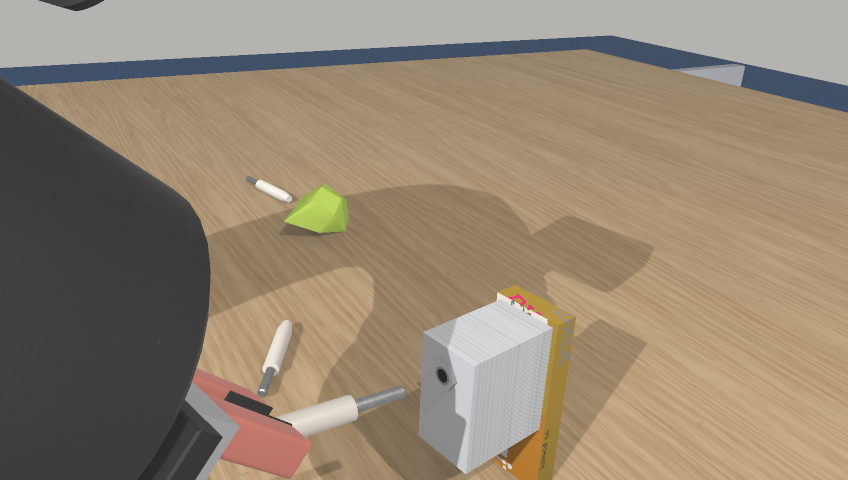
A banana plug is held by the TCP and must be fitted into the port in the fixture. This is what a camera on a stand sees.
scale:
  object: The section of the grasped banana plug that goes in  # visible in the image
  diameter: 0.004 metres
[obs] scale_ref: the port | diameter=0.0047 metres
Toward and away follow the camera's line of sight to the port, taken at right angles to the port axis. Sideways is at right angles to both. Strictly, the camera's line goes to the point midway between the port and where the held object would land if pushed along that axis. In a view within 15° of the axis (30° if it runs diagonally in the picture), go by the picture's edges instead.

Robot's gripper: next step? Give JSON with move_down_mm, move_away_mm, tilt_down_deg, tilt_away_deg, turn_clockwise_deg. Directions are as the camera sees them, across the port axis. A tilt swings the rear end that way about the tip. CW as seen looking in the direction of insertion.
{"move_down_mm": 0.9, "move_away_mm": -1.0, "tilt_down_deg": 7, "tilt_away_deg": -4, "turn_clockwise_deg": 0}

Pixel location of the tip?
(404, 390)

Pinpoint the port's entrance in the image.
(442, 375)

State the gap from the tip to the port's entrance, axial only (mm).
14.7 mm

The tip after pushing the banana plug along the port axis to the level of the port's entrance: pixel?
(439, 373)

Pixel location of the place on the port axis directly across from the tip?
(406, 392)
